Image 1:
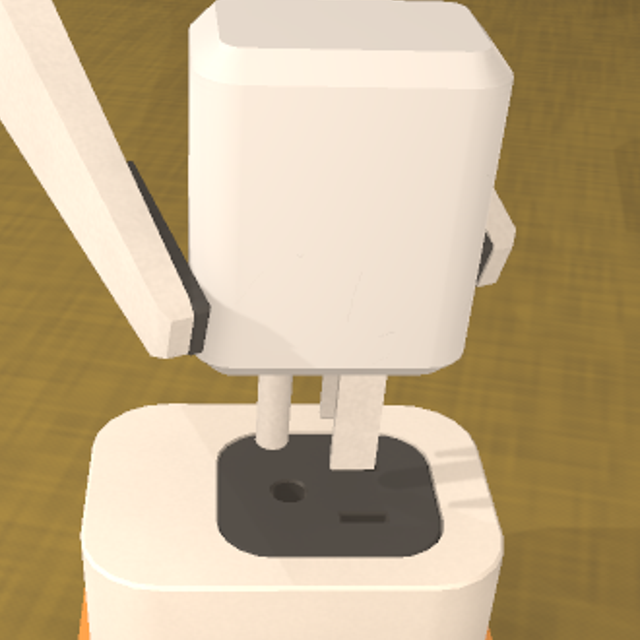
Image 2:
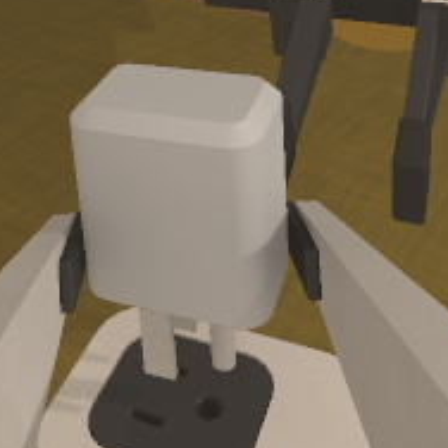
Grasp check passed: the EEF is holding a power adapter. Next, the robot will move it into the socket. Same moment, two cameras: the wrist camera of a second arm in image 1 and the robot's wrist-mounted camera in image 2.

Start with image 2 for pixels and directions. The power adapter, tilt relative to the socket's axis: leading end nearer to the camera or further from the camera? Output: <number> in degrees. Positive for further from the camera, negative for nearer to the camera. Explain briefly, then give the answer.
If it were straight, the power adapter would be seen about 45° from end-on
It's seen about 46° from end-on
Its upper end leans 46 - 45 = 1° further from the camera, so its leading end points nearer to the camera
Final answer: -1
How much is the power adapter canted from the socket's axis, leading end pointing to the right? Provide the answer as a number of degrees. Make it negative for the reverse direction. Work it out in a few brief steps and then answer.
Leading end at (196, 356)
50 mm back along its center line: (178, 135)
If it were straight, that would be at (181, 138)
The difference has a component of 2.5 px to the left
At about 5.42 px/mm, that's 2.5 / 5.42 = 0.5 mm
Its upper end leans asin(0.5 / 50) = 1° that way, so its leading end points to the right
Final answer: +1
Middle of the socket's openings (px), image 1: (326, 490)
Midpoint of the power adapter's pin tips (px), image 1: (311, 442)
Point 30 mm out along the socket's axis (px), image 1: (340, 317)
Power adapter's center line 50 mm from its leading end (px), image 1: (342, 102)
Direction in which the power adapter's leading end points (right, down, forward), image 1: [-0.04, 0.75, 0.66]
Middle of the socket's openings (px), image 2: (182, 399)
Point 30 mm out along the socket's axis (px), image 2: (172, 277)
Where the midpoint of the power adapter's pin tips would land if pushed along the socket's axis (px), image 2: (199, 397)
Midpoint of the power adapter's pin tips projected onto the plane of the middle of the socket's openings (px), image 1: (307, 497)
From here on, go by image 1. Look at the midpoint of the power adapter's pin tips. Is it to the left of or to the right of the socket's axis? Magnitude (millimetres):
Left, 2.9 mm
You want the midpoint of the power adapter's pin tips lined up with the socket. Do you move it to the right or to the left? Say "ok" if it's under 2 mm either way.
Right
